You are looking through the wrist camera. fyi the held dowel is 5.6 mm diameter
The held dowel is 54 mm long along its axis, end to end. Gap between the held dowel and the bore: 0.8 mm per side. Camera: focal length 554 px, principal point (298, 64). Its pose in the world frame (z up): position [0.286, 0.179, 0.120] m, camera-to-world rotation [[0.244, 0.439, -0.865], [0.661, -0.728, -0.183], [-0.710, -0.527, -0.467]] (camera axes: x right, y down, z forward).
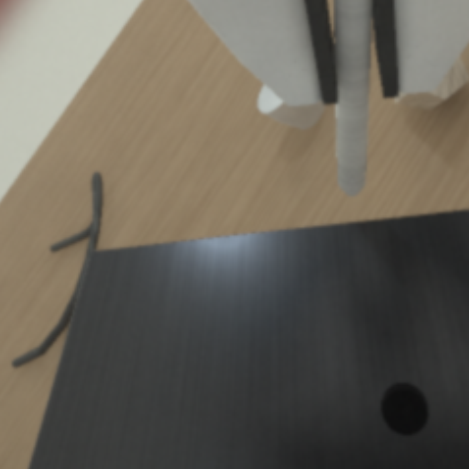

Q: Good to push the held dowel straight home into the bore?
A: Not yet. Swing the held dowel's rear end 5 degrees left and 4 degrees away from the camera, pivoting on its tip. Move the held dowel 4 mm right and 38 mm towards the camera. Then guide it straight in.
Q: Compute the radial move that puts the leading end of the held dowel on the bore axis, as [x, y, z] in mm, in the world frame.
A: [37.2, -8.9, -2.3]
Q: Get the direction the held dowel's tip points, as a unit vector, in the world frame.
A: [-0.27, -0.61, -0.75]
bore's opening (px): (404, 408)
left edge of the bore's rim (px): (380, 410)
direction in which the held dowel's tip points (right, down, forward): [0.06, 0.72, 0.70]
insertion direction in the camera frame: [0.16, 0.75, 0.64]
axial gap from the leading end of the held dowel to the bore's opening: 4 mm
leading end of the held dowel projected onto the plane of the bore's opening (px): (353, 201)
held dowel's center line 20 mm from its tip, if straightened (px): (341, 121)
